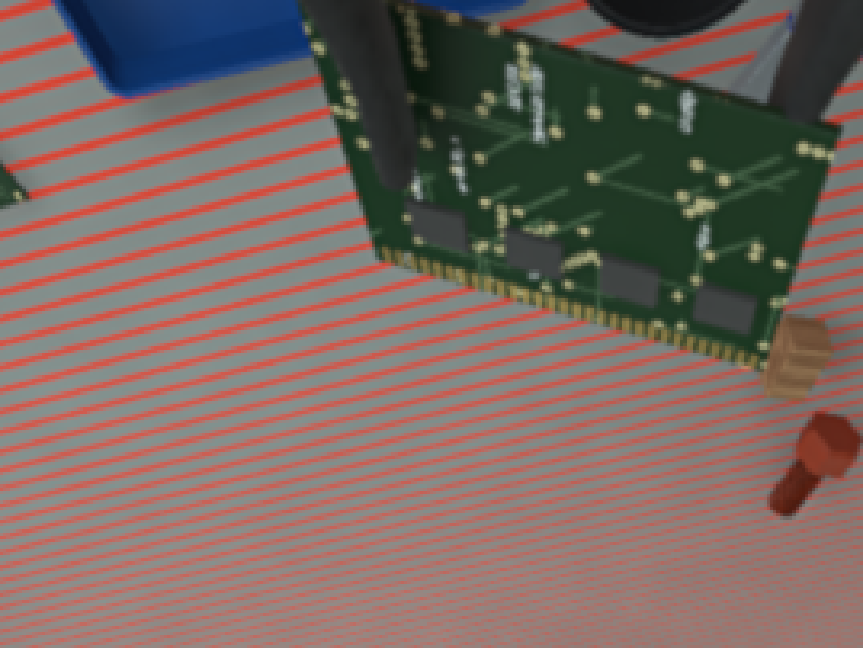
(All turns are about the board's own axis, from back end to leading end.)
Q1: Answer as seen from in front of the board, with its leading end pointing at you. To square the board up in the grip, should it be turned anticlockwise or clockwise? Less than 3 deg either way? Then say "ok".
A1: Clockwise

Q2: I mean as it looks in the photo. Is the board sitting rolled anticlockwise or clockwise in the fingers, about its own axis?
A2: Clockwise

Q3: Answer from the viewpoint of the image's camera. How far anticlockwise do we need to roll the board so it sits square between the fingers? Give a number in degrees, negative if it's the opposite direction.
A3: 15
